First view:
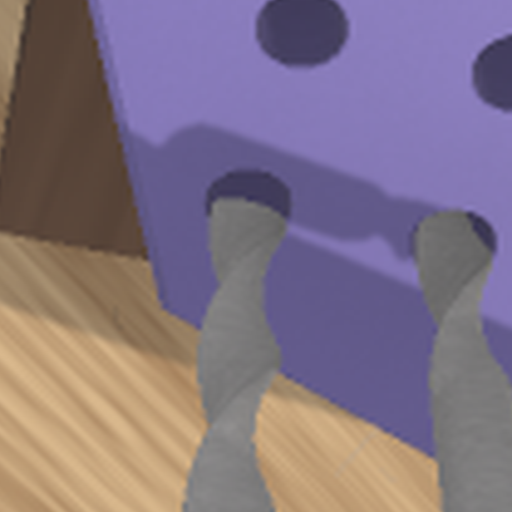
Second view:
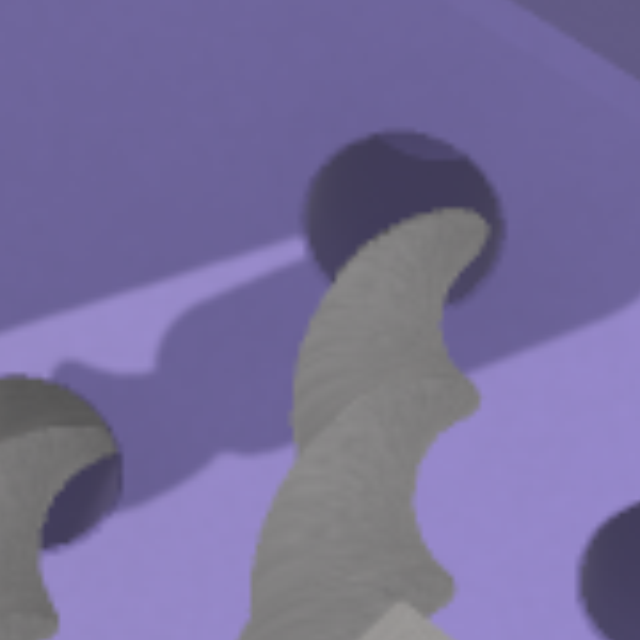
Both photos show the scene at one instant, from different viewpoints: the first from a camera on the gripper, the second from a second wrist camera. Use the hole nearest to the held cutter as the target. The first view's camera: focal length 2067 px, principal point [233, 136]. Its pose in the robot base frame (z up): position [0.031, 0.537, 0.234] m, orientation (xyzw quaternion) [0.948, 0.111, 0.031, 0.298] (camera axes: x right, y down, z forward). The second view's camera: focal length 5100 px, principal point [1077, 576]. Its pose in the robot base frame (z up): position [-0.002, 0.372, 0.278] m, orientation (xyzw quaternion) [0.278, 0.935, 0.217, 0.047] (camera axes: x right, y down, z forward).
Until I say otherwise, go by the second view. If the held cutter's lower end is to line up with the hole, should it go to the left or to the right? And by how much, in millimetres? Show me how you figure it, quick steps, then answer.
Leading end at [410, 260], hole at [402, 226]
Gap along the axis ≈ 2.4 mm
Pushed straight in, it lands at [415, 238]
Its miss has a component of 14.5 px to the right
Scale that way ≈ 24.46 px/mm
Offset = 14.5 / 24.46 = 0.6 mm
=> 0.6 mm left
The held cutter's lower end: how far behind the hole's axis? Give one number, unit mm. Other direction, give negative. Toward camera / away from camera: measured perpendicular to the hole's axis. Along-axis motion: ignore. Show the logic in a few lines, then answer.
The second view: leading end at [410, 260], hole at [402, 226]
The first view: leading end at [249, 215], hole at [248, 206]
Let g be the gap along the axis, d the offset away from the second view's camera, and s the offset to the right in the second view
s ≈ 0.6 mm
In the second view it looks 1.3 mm out along the axis: 0.38 g + 0.93 d = 1.3
In the first view it looks 0.9 mm out along the axis: 0.6 g - 0.39 d - 0.7 s = 0.9
Solving: g = 2.5 mm, d = 0.4 mm
=> 0.4
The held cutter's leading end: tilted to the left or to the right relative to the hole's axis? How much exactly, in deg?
1° left
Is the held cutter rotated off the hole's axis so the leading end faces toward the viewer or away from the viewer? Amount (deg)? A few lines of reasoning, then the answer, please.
Leading end at [410, 260]
30 mm back along its center line: [359, 553]
If it were straight, that would be at [338, 576]
The difference has a component of 26.4 px toward the viewer
At about 25.27 px/mm, that's 26.4 / 25.27 = 1.0 mm
Its back end leans asin(1.0 / 30) = 2° that way, so its leading end points away from the viewer
=> 2° away
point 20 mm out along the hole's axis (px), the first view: [248, 347]
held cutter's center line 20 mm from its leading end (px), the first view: [239, 360]
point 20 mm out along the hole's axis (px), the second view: [357, 422]
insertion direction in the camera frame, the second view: [-0.03, -0.43, 0.90]
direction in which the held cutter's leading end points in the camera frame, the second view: [-0.06, -0.40, 0.91]
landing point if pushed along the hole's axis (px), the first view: [249, 199]
